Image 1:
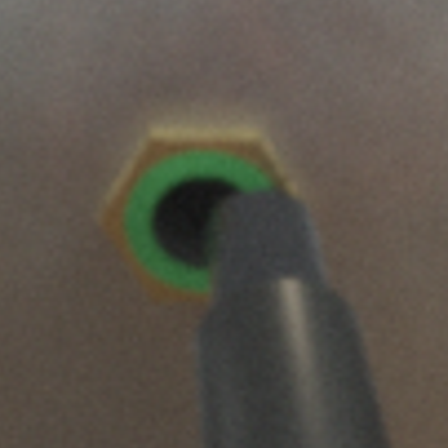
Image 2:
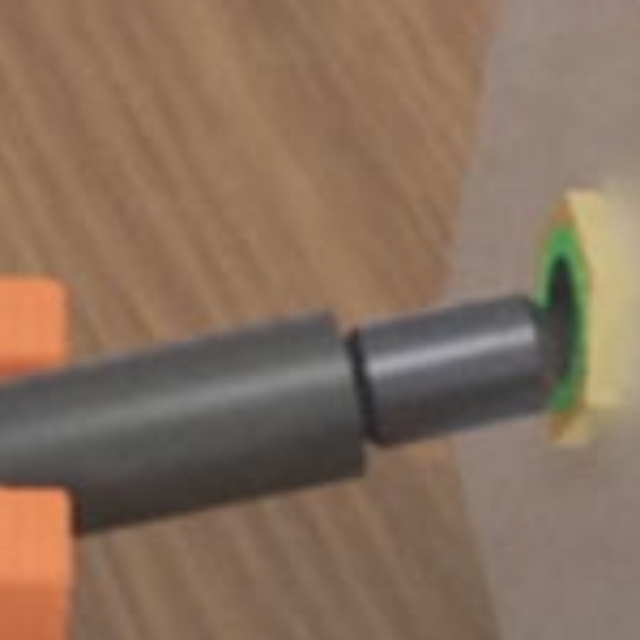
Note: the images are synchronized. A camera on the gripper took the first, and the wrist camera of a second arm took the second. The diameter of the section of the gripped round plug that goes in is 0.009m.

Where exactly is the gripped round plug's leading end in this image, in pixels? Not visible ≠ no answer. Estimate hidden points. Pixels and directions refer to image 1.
(257, 221)
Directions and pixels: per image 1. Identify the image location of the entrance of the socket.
(204, 223)
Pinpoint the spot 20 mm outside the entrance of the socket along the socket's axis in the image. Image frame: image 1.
(206, 350)
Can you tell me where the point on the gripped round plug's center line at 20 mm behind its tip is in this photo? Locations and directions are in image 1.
(287, 399)
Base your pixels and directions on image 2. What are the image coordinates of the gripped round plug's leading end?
(548, 348)
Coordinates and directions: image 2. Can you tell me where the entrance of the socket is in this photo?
(561, 319)
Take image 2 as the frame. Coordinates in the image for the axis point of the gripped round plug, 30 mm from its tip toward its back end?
(120, 441)
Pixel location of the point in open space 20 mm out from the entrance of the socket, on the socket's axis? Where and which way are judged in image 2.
(276, 322)
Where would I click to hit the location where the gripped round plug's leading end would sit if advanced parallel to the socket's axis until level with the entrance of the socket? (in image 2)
(576, 348)
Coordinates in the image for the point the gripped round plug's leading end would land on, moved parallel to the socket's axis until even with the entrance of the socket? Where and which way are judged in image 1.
(256, 211)
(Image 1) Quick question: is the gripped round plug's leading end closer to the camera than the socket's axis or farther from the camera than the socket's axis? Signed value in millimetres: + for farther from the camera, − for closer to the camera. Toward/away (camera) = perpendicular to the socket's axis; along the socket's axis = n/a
-0.8
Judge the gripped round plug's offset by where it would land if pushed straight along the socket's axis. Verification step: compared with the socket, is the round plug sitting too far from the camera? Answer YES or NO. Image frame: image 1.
NO
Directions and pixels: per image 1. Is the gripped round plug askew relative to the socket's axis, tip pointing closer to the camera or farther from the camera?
Closer
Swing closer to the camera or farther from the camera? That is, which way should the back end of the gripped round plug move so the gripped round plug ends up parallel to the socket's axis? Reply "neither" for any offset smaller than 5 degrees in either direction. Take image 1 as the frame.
Closer
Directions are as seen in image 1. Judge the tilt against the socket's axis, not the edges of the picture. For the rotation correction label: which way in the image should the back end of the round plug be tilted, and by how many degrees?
Left, 2°
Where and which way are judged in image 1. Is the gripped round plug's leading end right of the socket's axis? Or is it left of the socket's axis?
Right
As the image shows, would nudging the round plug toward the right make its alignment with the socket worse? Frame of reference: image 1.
Yes
